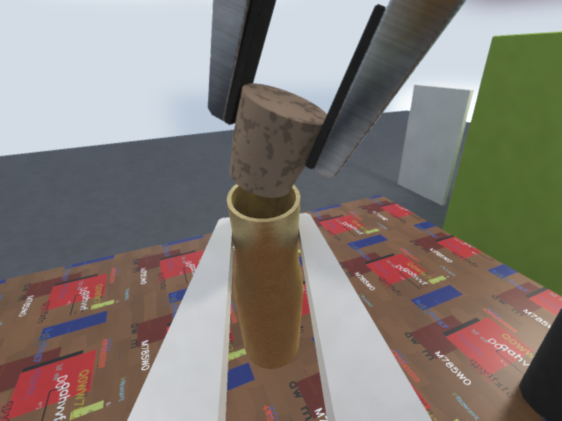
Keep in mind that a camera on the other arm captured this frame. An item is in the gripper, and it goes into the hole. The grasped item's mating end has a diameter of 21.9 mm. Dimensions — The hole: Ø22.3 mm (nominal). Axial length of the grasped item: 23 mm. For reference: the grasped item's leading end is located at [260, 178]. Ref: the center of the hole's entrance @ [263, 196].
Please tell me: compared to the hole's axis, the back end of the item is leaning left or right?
Right
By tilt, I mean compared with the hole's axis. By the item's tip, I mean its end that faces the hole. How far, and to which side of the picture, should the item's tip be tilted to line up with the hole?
20° to the right
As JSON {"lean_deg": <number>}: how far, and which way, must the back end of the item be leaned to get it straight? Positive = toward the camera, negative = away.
{"lean_deg": 4}
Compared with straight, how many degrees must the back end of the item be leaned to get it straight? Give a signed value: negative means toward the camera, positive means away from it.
-4°
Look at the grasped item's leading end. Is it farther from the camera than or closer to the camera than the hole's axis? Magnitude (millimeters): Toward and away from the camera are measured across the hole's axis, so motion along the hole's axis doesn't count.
Closer, 8.4 mm
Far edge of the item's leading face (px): [258, 163]
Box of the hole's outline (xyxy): [231, 177, 295, 218]
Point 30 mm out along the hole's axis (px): [259, 113]
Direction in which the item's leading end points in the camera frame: [-0.33, 0.77, 0.55]
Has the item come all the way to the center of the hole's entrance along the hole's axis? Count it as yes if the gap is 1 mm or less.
No
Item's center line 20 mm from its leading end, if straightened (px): [256, 113]
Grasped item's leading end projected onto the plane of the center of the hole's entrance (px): [262, 213]
